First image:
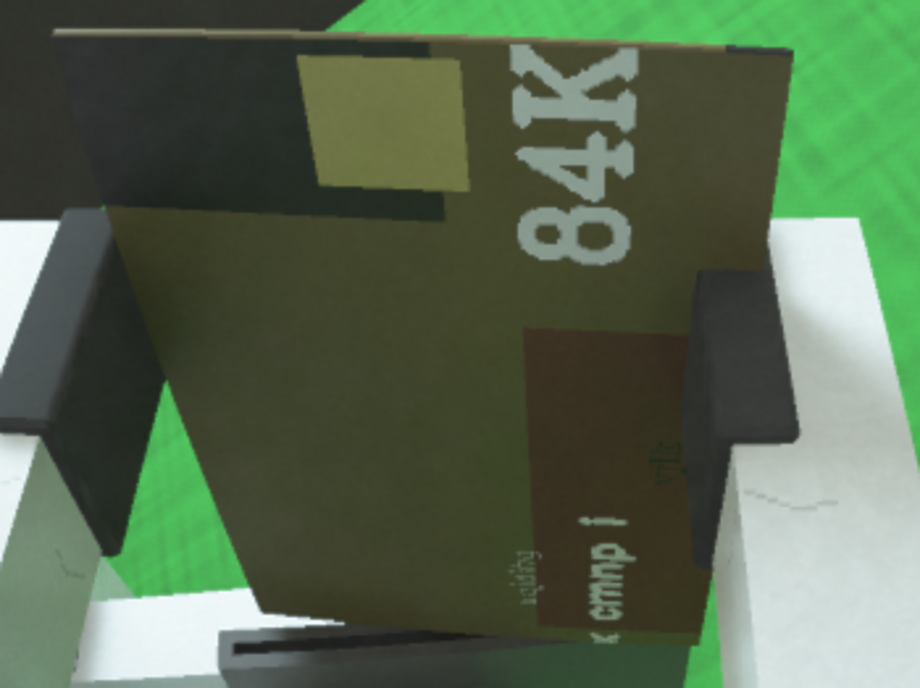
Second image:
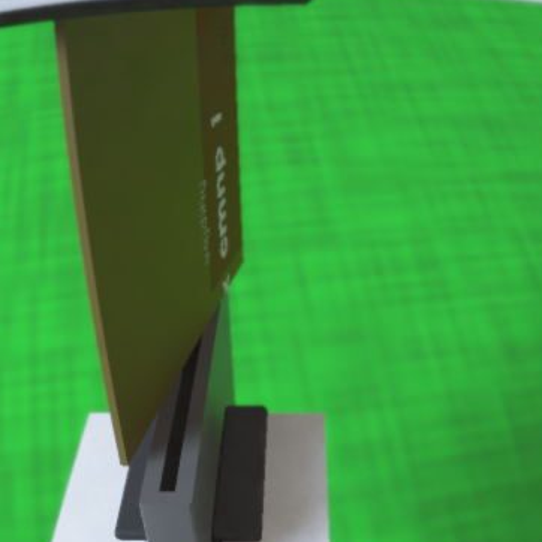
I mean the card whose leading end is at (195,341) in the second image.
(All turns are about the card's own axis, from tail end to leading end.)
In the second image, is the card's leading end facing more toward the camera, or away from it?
away

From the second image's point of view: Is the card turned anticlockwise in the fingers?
no

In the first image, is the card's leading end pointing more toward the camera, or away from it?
away

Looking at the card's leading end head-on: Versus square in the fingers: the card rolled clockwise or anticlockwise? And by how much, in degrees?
4° anticlockwise
